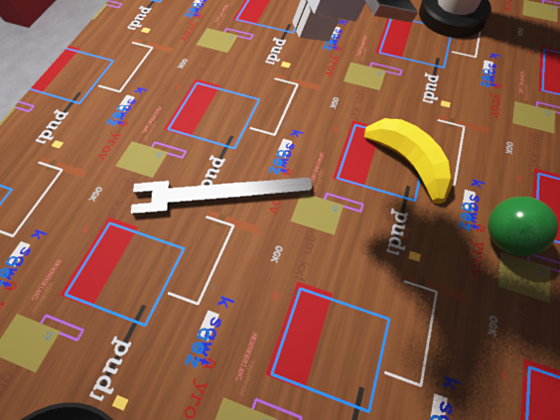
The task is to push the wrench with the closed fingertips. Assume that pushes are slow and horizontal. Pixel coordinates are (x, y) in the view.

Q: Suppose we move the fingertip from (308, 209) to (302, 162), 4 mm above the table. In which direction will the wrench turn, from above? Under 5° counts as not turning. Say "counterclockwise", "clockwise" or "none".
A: counterclockwise
